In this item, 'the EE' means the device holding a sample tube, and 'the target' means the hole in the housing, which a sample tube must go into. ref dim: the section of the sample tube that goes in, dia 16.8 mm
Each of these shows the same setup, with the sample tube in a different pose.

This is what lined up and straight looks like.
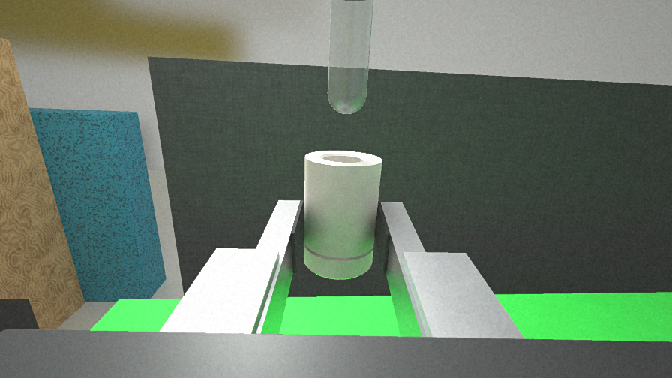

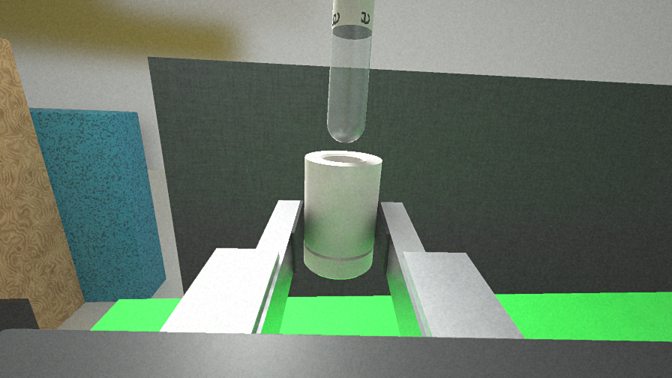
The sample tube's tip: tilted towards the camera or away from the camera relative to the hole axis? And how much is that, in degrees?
7° towards
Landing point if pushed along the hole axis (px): (343, 158)
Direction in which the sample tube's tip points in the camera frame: [-0.06, 0.98, 0.18]

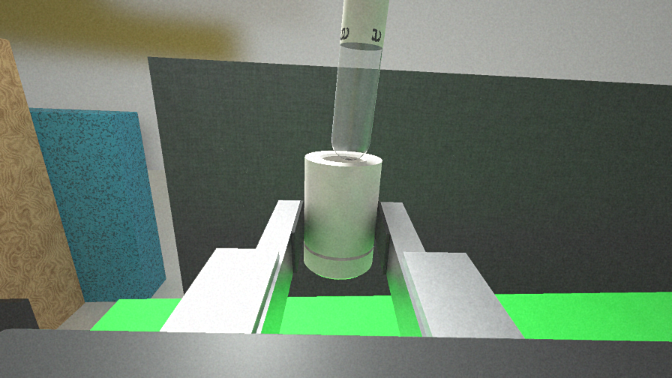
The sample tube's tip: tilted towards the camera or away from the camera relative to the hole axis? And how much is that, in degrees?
1° away
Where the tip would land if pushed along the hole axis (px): (348, 160)
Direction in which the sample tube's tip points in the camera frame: [-0.10, 0.94, 0.32]

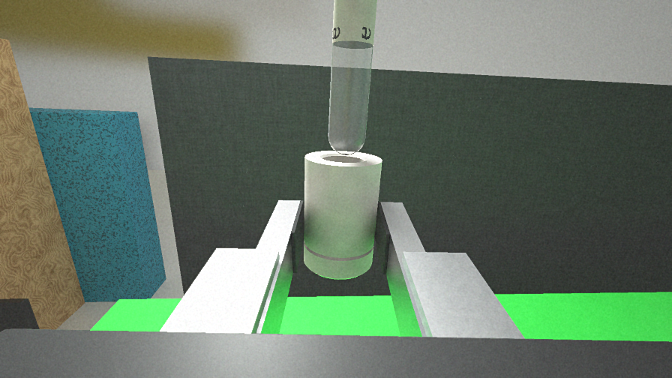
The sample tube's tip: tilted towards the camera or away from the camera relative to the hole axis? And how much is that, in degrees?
0°
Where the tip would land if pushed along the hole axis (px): (345, 157)
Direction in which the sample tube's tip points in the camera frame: [-0.05, 0.95, 0.30]
